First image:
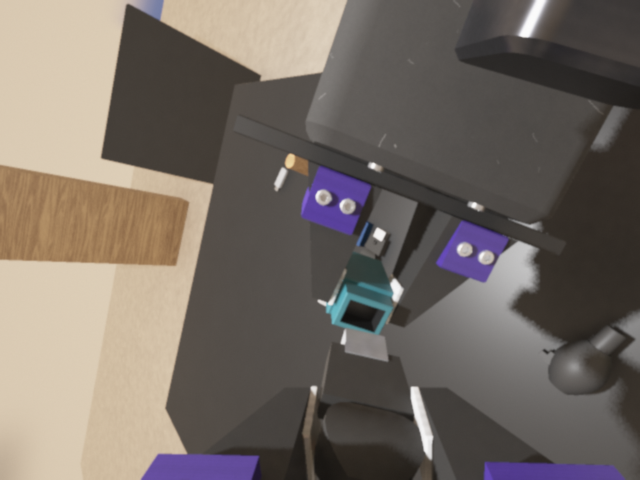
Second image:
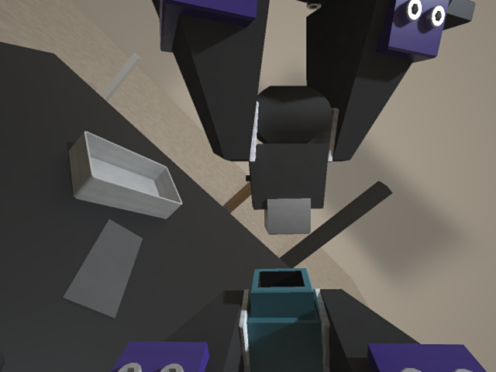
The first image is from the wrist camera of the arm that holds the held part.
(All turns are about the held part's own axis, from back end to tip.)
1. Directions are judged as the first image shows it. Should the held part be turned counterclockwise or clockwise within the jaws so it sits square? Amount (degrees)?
counterclockwise, 17.2°
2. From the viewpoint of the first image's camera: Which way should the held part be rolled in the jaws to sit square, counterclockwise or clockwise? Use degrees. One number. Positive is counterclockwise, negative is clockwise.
17.2
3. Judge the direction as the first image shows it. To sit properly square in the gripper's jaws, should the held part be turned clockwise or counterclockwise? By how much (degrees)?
counterclockwise, 17.2°
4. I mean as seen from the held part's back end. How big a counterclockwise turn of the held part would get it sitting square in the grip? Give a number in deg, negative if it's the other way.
17.2
